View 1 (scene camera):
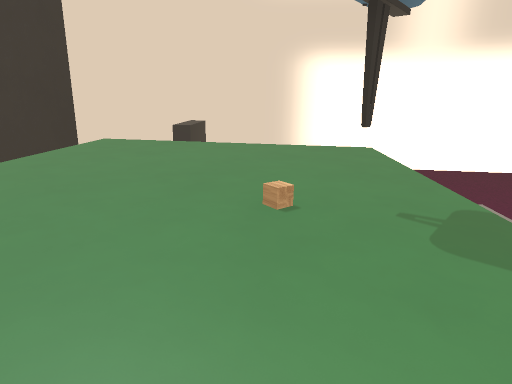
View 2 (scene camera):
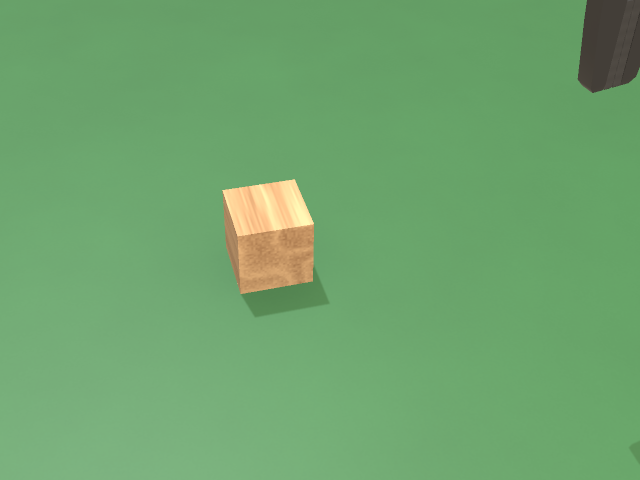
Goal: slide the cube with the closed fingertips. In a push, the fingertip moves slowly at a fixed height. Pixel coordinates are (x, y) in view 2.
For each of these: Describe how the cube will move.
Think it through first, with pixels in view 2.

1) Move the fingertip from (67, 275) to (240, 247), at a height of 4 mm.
Center of mass: (267, 236)
Looking along the push, its line passes 5 mm left of the center of mass.
Pushing on the left turns it clockwise.
Answer: It slides, and turns clockwise by about 25° (seen from above).
